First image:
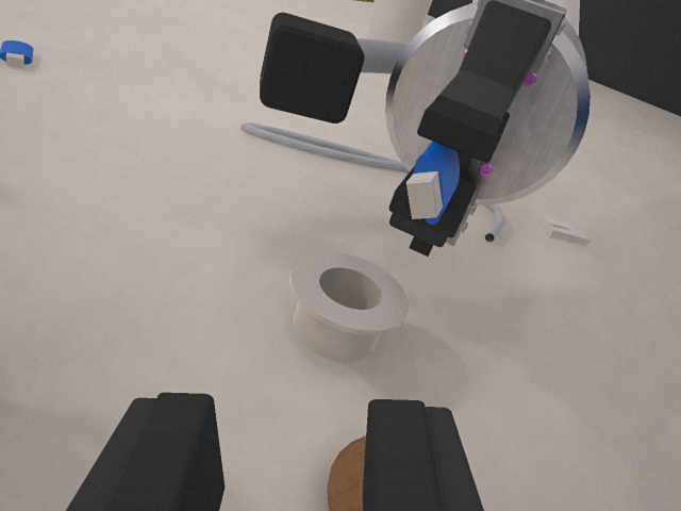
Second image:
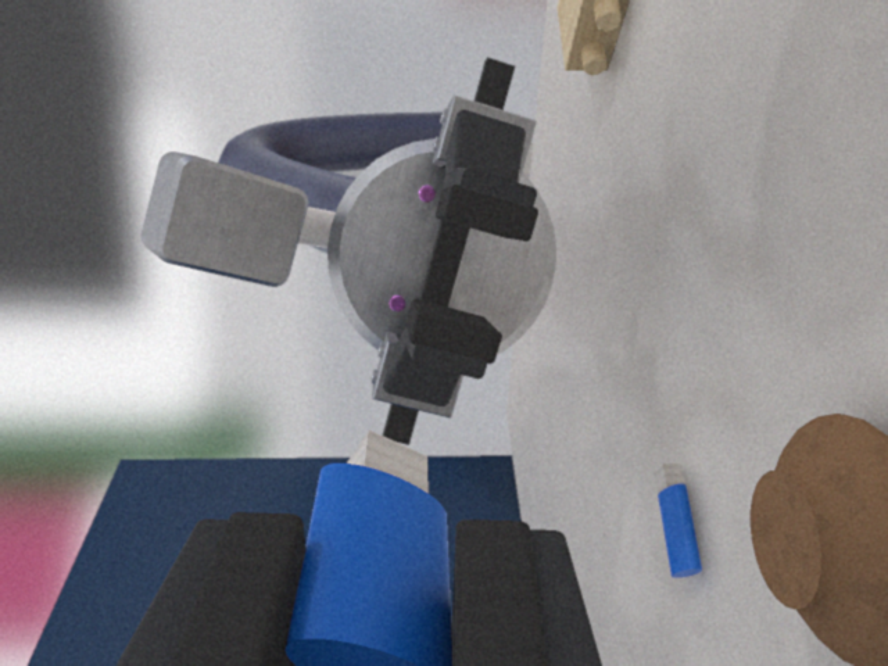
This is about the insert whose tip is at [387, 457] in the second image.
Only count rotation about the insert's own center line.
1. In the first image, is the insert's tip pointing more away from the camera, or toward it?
toward
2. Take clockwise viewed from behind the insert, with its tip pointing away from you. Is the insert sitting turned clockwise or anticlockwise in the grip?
clockwise
